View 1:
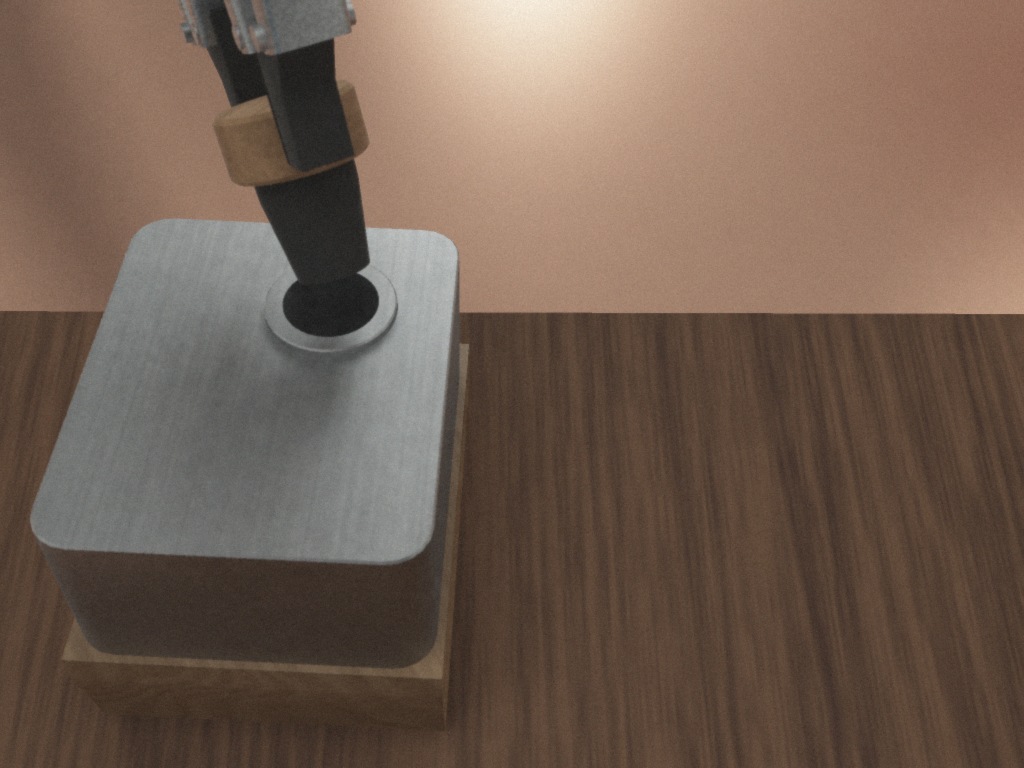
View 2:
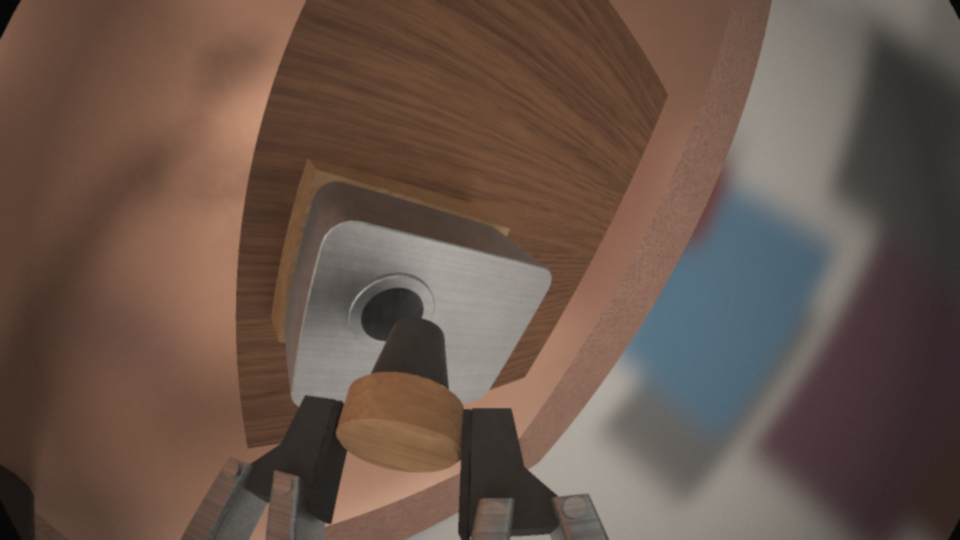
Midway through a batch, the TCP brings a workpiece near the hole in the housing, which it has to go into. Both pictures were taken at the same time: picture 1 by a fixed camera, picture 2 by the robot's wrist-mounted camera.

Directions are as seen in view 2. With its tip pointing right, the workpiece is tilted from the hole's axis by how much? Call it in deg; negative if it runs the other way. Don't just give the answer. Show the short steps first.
Tip at (418, 336)
30 mm back along its center line: (402, 425)
If it were straight, that would be at (463, 412)
The difference has a component of 59.5 px left
At about 4.06 px/mm, that's 59.5 / 4.06 = 14.7 mm
Its back end leans asin(14.7 / 30) = 29° that way, so its tip points right
Final answer: 29
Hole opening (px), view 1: (330, 301)
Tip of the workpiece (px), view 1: (334, 270)
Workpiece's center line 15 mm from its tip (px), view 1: (314, 204)
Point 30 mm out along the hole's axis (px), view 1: (318, 199)
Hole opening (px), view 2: (393, 315)
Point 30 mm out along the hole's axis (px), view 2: (427, 382)
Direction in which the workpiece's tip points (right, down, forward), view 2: [0.00, -0.59, 0.81]
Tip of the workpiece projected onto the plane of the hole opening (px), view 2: (404, 311)
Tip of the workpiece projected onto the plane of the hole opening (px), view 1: (339, 313)
